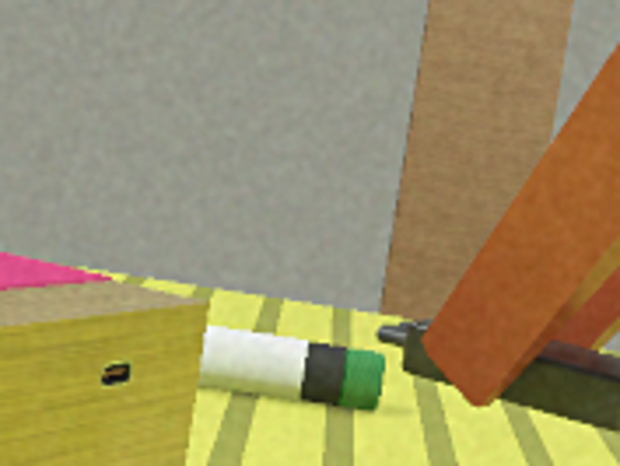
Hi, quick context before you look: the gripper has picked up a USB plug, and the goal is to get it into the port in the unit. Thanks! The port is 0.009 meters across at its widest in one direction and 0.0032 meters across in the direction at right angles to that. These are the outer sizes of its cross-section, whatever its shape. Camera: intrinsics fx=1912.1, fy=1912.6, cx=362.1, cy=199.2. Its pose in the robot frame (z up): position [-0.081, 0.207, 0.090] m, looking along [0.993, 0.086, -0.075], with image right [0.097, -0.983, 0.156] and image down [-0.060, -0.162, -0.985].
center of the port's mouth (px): x=116, y=373
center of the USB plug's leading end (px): x=391, y=331
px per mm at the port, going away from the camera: 3.2
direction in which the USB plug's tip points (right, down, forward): [-0.80, -0.18, 0.57]
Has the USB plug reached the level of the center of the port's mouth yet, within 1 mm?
no
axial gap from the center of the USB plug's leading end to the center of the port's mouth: 44 mm
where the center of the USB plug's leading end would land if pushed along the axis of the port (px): x=130, y=274
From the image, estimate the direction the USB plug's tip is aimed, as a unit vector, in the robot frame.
[0.50, 0.87, 0.01]
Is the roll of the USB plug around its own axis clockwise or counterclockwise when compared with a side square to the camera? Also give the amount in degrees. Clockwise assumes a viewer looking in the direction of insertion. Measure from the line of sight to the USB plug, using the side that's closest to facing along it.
Hard to tell from this view: probably between 9.0° counterclockwise and 38.0° counterclockwise. A closer look or another angle would help.
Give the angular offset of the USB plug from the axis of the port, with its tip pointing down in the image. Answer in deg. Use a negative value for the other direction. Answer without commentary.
-2.9
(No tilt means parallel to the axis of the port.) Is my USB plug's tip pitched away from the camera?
Yes.
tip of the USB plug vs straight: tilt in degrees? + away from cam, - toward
+11.6°
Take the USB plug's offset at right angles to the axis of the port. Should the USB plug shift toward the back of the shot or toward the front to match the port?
Toward the back
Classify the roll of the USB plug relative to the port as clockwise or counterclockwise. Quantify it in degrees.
Unclear from this view: probably between 23.0° clockwise and 6.0° counterclockwise. I'd look again from closer, or from another side.
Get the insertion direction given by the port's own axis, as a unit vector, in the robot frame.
[0.31, 0.95, 0.00]
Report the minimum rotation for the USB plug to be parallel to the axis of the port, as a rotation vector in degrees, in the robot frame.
[-1, 0, 12]
